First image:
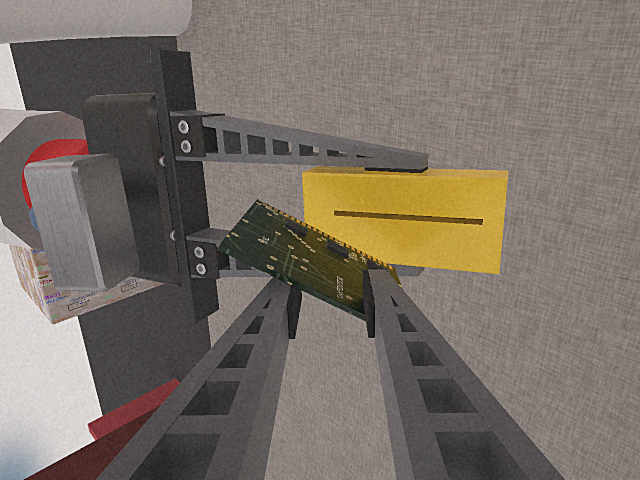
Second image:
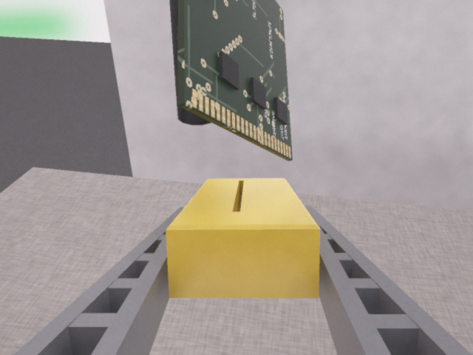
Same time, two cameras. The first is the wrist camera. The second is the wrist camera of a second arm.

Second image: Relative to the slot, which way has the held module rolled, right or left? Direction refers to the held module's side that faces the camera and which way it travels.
Left

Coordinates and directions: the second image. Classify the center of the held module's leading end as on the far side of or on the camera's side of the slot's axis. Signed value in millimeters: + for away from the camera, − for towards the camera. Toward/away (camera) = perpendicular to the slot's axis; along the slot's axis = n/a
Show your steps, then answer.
The second image: leading end at (249, 140), slot at (239, 192)
The first image: leading end at (326, 236), slot at (404, 217)
Let g be the gap along the axis, d the offset away from the second image's camera, and s the offset to the right in the second image
s ≈ 2.9 mm
In the second image it looks 12.7 mm out along the axis: 0.98 g + 0.18 d = 12.7
In the first image it looks -15.7 mm across the axis (right is positive): 0.78 d + 0.62 s = -15.7
Solving: g = 17.1 mm, d = -22.4 mm
=> -22.4

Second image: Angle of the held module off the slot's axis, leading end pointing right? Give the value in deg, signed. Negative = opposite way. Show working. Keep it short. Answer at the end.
Leading end at (249, 140)
30 mm back along its center line: (245, 30)
If it were straight, that would be at (248, 9)
The difference has a component of 2.7 px left
At about 4.07 px/mm, that's 2.7 / 4.07 = 0.7 mm
Its back end leans asin(0.7 / 30) = 1° that way, so its leading end points right
=> 1

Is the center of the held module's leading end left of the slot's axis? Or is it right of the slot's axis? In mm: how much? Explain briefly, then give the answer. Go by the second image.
Leading end at (249, 140), slot at (239, 192)
Gap along the axis ≈ 17.1 mm
Pushed straight in, it lands at (250, 208)
Its miss has a component of 10.4 px right
Scale that way ≈ 3.53 px/mm
Offset = 10.4 / 3.53 = 2.9 mm
=> Right, 2.9 mm

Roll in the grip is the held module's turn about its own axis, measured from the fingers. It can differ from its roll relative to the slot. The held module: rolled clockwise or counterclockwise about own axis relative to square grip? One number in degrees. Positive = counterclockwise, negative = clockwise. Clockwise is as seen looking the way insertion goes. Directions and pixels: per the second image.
-29

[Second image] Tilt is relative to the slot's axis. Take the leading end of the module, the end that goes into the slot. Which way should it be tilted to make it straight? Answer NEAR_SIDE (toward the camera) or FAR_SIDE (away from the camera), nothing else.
FAR_SIDE

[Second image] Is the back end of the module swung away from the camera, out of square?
Yes
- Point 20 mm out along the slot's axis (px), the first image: (390, 233)
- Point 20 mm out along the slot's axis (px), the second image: (238, 128)
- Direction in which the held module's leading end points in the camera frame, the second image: [0.03, 0.98, -0.19]
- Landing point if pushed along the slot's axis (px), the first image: (343, 222)

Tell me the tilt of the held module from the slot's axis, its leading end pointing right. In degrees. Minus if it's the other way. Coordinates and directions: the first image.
-20

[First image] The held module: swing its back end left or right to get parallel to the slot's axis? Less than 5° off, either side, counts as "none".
Left
